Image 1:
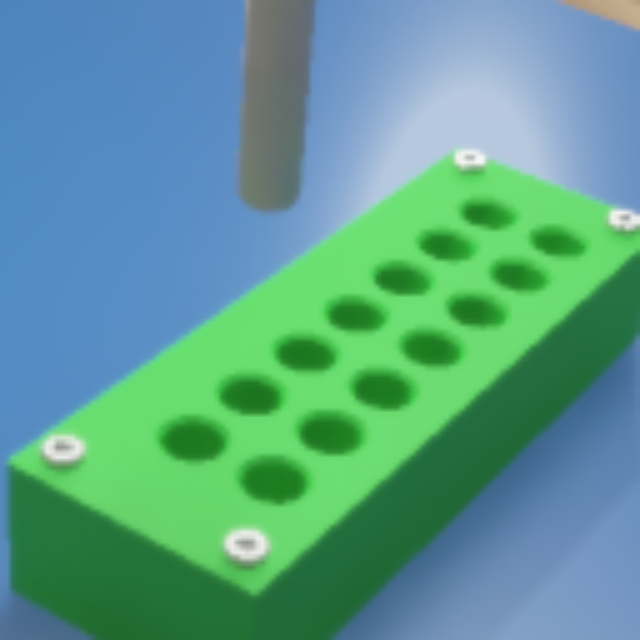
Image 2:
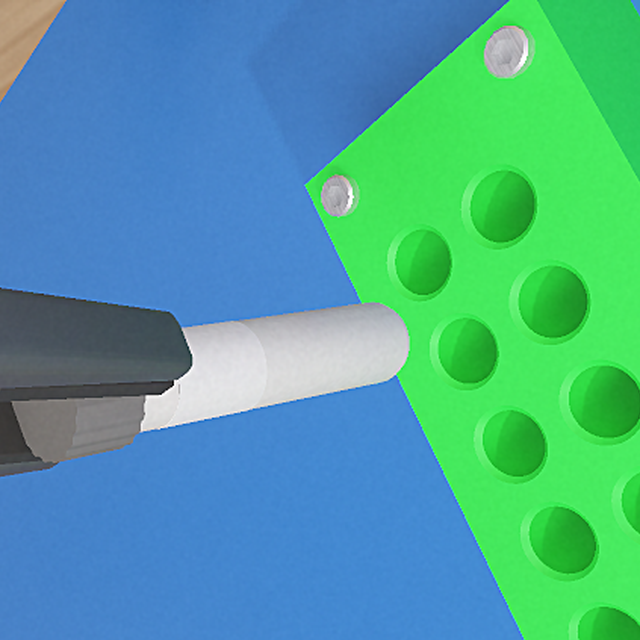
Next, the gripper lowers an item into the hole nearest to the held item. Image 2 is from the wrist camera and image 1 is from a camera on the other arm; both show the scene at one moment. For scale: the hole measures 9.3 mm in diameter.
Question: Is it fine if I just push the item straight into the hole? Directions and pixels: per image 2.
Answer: Yes. It's lined up and straight, so slide it straight in.
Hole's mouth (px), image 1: [251, 393]
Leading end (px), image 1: [268, 196]
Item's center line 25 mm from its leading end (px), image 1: [279, 30]
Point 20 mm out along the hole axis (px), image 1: [260, 280]
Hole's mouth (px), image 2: [548, 302]
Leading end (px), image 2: [379, 341]
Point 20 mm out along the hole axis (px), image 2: [455, 323]
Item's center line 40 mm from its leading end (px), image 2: [74, 394]
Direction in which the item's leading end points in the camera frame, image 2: [0.82, -0.17, 0.54]
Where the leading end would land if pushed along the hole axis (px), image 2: [547, 303]
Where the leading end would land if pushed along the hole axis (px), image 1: [253, 394]
